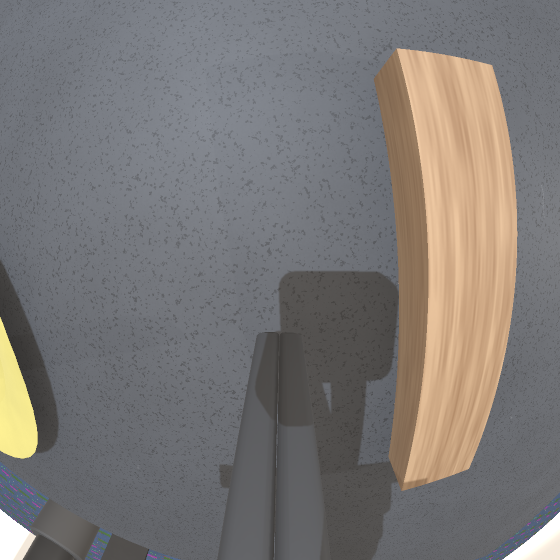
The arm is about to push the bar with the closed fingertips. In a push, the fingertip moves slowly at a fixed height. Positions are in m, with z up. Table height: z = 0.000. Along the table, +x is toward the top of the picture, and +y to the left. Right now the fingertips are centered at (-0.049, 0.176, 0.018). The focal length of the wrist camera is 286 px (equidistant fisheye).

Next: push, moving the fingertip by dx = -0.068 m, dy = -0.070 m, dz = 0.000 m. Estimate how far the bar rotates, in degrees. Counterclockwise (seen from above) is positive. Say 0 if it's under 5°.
10
